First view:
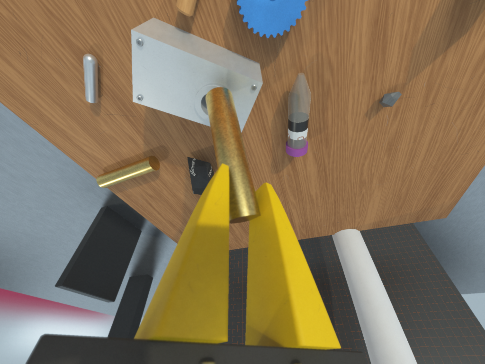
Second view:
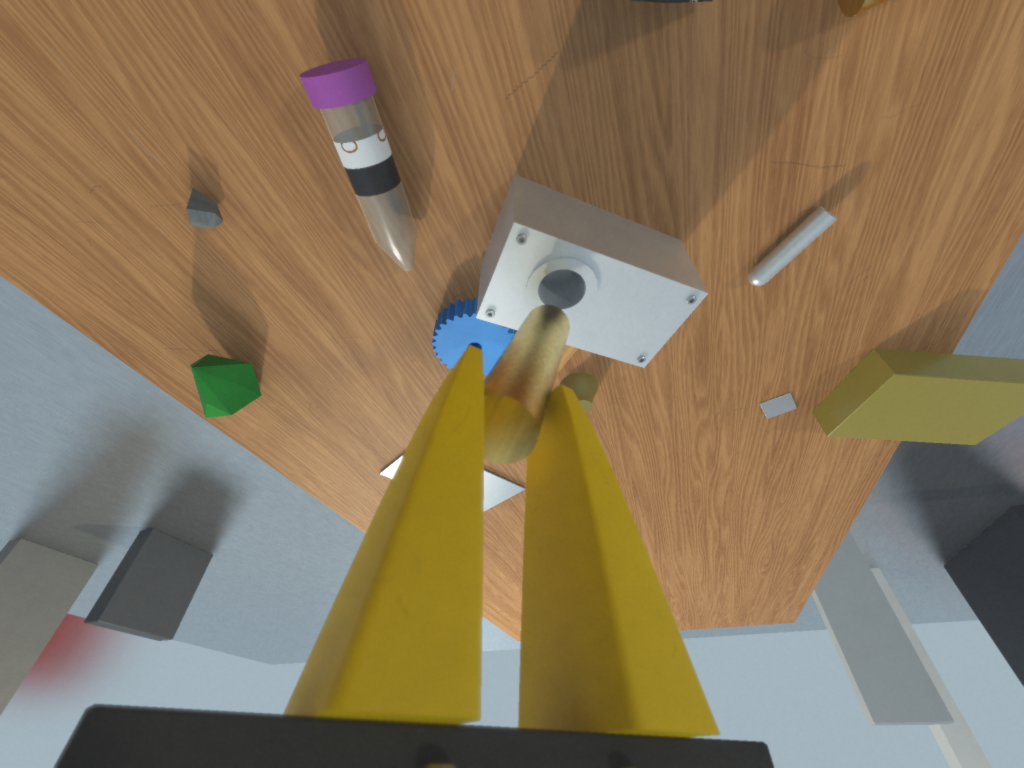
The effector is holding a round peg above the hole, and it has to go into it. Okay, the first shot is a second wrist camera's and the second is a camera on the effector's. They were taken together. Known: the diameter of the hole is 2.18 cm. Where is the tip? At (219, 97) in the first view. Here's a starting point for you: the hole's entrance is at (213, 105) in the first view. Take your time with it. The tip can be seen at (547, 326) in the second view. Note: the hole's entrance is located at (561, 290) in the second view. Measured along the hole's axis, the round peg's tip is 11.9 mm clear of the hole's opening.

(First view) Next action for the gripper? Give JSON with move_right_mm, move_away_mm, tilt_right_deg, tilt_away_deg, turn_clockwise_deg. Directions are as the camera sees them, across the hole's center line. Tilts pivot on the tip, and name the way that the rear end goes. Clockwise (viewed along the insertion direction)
{"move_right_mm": -3.0, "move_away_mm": 13.1, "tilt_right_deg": -17, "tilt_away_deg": -19, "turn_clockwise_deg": 0}
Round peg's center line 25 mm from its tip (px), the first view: (224, 124)
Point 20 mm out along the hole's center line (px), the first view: (211, 117)
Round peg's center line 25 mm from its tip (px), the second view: (538, 344)
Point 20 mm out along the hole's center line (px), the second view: (565, 317)
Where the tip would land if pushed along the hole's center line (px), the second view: (546, 310)
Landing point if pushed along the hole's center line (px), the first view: (220, 91)
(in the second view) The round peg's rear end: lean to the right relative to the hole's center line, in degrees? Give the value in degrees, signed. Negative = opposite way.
-8
